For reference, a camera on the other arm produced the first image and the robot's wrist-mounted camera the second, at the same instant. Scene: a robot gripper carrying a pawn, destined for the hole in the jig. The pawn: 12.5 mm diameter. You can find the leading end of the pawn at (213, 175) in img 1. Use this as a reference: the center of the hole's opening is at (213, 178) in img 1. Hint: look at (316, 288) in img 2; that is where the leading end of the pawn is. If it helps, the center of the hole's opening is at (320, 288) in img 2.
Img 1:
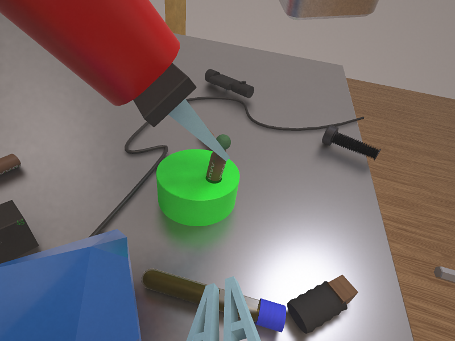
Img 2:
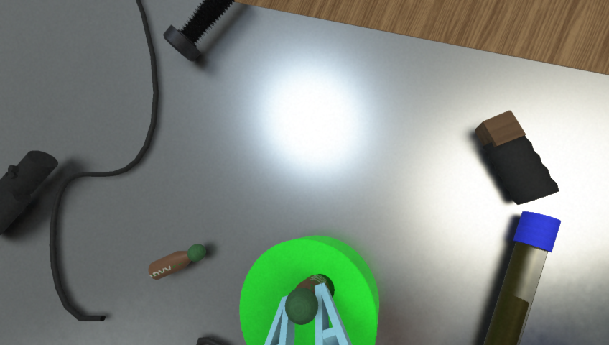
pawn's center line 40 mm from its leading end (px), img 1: (224, 136)
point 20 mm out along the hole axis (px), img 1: (215, 157)
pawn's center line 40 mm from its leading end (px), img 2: (298, 309)
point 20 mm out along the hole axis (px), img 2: (308, 302)
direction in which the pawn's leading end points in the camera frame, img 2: [0.16, 0.25, 0.95]
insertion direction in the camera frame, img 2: [0.28, 0.15, 0.95]
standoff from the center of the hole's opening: 1.1 mm
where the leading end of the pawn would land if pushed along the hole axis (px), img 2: (316, 288)
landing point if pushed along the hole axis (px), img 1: (213, 176)
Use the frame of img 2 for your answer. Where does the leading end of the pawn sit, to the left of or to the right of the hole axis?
left
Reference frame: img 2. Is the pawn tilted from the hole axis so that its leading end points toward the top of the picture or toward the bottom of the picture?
down
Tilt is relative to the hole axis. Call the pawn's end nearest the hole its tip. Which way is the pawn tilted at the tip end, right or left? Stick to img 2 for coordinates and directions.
Left
